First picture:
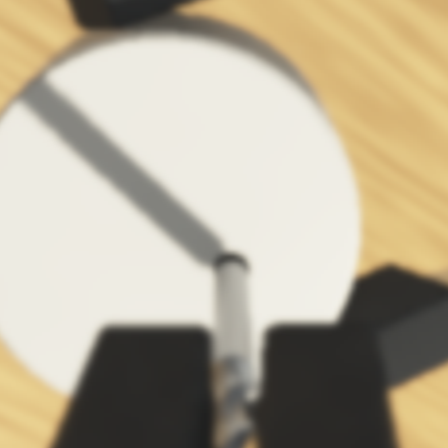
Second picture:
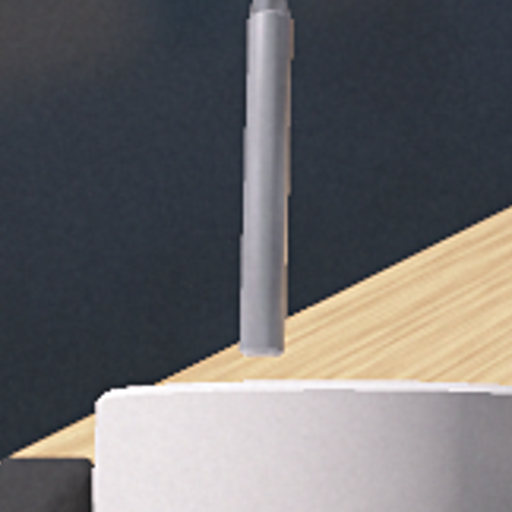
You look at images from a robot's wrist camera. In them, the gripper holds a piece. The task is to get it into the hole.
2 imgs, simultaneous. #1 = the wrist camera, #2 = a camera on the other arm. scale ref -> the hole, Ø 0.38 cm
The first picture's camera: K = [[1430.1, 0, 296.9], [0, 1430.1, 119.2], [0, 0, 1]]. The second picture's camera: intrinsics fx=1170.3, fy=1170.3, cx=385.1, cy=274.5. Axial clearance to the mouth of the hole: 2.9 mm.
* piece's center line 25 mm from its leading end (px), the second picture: (269, 49)
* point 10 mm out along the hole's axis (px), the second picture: (264, 266)
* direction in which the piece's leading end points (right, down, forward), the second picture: [-0.01, 0.99, -0.16]
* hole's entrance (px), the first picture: (231, 270)
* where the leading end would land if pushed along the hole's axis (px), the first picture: (231, 271)
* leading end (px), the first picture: (231, 279)
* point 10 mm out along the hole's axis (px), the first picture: (232, 300)
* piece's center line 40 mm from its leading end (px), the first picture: (233, 438)
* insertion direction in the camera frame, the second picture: [0.00, 0.99, -0.16]
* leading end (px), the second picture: (261, 355)
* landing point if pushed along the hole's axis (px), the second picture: (261, 393)
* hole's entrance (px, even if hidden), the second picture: (262, 393)
